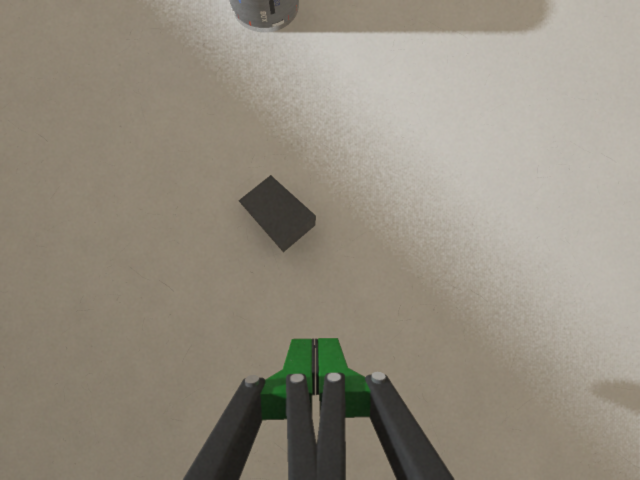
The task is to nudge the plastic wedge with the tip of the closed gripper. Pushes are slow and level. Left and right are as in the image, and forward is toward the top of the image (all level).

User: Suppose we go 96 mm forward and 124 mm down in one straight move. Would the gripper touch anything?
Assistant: Yes.
